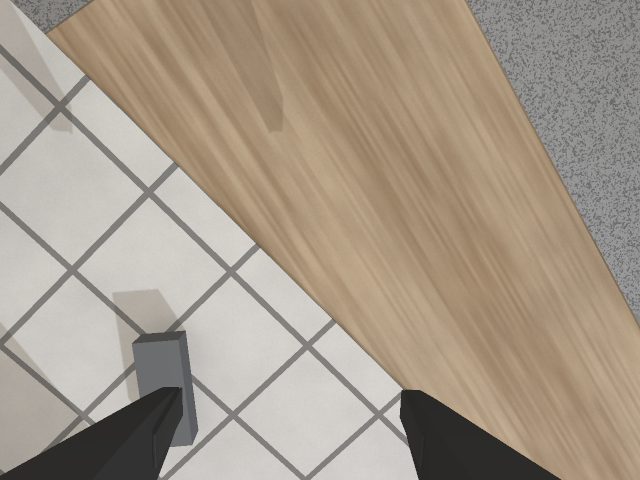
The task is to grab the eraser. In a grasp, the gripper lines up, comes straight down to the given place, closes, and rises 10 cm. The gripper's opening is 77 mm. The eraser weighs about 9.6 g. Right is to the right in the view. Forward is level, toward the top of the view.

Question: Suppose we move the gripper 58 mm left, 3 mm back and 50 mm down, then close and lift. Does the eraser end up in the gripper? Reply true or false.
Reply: true

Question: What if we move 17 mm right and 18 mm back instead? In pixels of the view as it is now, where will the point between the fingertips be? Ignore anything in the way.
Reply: (340, 447)

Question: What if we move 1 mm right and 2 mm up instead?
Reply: (294, 405)

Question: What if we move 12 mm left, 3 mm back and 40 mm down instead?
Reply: (268, 361)
